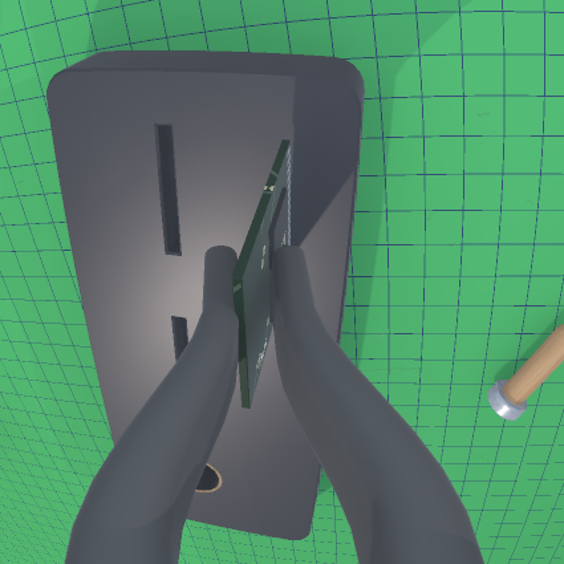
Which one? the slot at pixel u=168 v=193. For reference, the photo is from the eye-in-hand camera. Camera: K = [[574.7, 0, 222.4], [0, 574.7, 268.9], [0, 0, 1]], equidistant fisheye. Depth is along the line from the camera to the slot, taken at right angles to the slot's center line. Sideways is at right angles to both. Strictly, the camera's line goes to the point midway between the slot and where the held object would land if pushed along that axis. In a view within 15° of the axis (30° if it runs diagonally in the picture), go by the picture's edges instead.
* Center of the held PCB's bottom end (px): (287, 203)
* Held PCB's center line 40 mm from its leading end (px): (246, 336)
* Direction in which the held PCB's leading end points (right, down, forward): [0.25, -0.64, 0.73]
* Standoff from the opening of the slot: 2.9 mm
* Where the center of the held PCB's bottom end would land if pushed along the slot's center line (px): (289, 198)
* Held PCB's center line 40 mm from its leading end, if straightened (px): (245, 313)
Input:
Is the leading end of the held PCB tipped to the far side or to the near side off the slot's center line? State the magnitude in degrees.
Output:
Near side, 6°
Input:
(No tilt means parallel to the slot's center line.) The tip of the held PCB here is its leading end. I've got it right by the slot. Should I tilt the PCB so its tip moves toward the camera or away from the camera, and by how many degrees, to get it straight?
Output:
Tip away from the camera, 6°
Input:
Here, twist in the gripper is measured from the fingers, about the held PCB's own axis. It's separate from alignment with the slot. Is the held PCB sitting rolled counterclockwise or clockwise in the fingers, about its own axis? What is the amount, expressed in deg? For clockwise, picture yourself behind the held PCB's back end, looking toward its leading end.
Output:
Counterclockwise, 4°
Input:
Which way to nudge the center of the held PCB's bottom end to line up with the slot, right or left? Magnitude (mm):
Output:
Left, 24.3 mm
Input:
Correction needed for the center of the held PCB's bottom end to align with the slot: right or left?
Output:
Left
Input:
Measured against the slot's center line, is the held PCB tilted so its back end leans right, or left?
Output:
Right
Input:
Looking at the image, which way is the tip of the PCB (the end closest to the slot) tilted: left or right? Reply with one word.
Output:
left
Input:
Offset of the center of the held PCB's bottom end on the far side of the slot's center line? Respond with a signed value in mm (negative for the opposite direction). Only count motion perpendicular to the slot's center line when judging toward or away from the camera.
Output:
-15.1
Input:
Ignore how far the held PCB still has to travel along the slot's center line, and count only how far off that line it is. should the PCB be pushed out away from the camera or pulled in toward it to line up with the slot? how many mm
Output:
pushed out away from the camera, 15.1 mm
